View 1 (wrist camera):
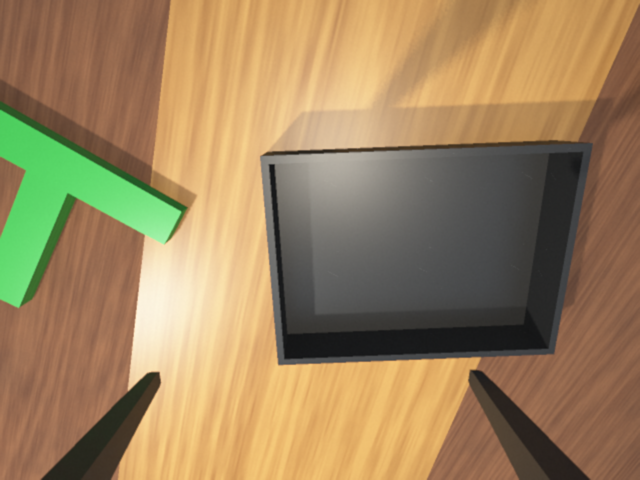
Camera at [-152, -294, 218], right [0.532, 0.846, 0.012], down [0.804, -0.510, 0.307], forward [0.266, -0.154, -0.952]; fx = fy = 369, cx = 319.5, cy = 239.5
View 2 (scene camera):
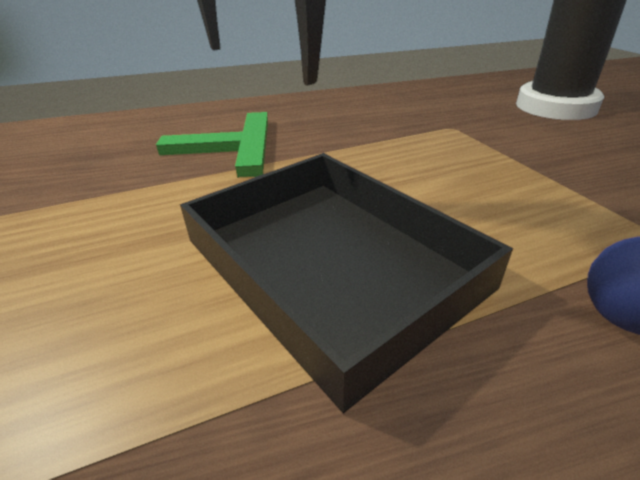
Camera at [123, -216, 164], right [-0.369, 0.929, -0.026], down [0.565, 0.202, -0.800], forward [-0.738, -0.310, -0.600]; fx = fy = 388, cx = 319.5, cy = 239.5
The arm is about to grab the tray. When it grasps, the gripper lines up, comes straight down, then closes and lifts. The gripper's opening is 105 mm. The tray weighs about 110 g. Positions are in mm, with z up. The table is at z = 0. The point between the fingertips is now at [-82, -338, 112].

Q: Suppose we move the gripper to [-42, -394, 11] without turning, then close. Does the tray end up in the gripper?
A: No.
